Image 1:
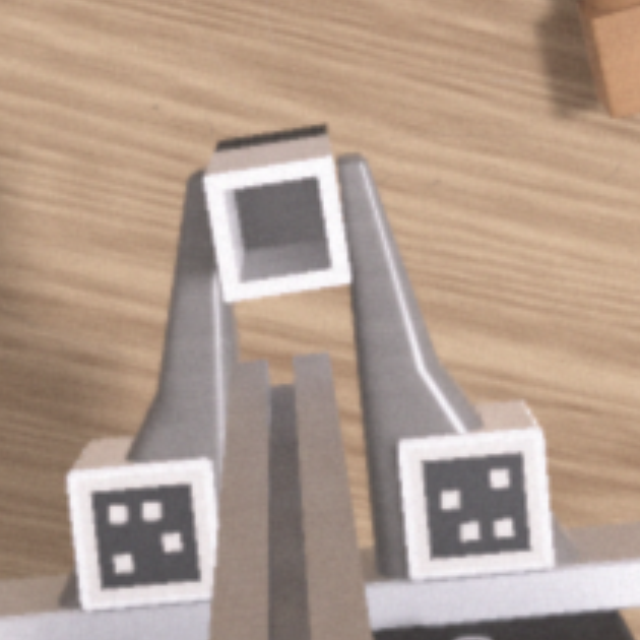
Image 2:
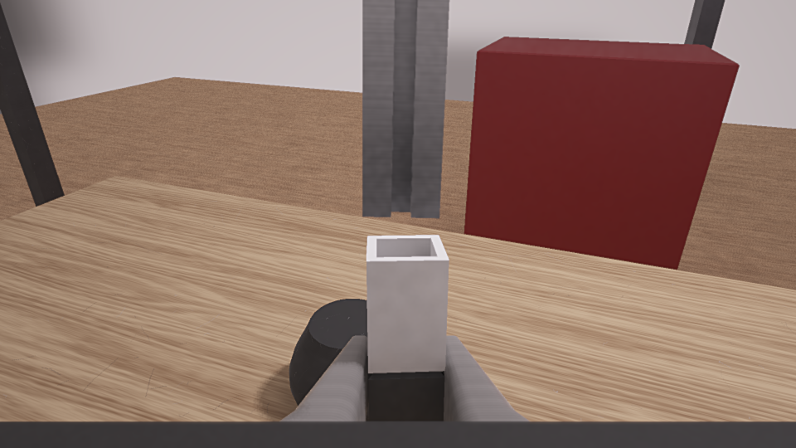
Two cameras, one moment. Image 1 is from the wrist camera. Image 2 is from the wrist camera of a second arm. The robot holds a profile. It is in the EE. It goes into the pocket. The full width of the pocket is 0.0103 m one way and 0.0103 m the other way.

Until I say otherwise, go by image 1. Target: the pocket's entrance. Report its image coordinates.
[278, 229]
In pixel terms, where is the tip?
[285, 405]
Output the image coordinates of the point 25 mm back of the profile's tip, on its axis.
[288, 478]
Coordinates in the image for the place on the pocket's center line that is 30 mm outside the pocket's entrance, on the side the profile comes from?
[274, 284]
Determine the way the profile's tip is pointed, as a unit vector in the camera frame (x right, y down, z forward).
[-0.02, -0.18, 0.98]
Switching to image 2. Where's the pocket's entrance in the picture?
[405, 247]
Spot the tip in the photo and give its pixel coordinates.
[400, 208]
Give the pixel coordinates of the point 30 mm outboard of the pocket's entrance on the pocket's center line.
[406, 70]
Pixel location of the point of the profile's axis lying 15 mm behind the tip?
[403, 97]
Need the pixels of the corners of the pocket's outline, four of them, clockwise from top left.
[376, 238], [430, 237], [437, 256], [376, 257]
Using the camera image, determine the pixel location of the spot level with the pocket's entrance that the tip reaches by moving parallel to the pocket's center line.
[400, 283]
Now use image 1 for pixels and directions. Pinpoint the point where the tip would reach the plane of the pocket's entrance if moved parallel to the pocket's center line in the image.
[286, 377]
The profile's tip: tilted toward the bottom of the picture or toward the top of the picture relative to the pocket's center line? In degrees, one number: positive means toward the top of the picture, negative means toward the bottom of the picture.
-0.2
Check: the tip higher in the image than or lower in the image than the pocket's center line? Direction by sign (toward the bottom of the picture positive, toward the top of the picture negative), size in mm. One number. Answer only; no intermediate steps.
+16.2
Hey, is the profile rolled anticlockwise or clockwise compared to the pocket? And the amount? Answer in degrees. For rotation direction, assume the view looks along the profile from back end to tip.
2.5° clockwise
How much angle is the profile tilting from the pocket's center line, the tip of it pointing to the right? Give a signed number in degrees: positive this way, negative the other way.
-1.1
